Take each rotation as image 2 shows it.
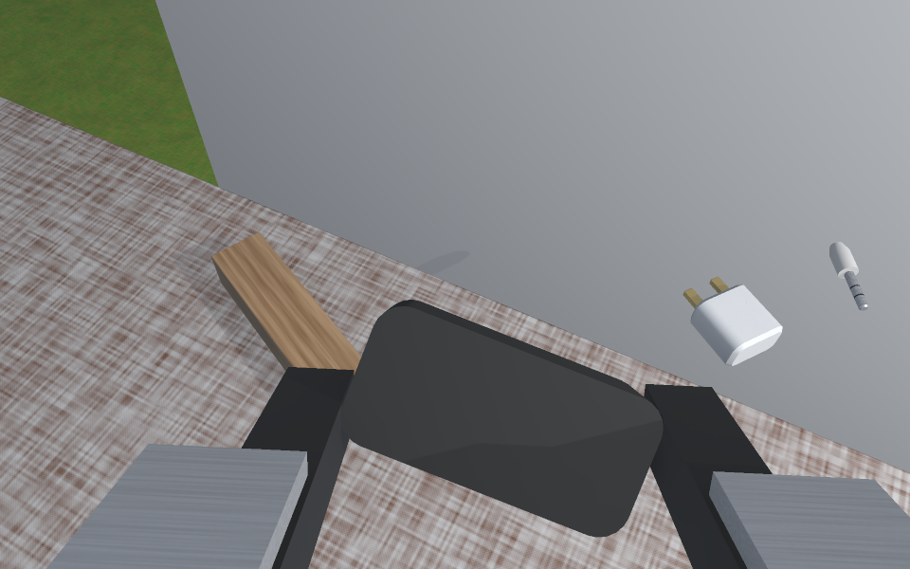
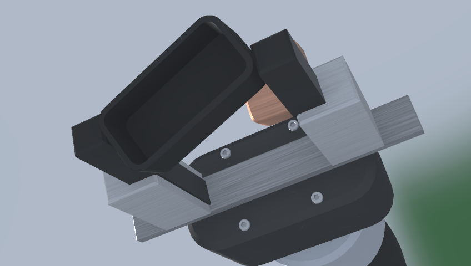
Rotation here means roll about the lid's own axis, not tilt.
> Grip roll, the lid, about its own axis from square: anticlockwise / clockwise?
anticlockwise
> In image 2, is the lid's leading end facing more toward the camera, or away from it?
toward
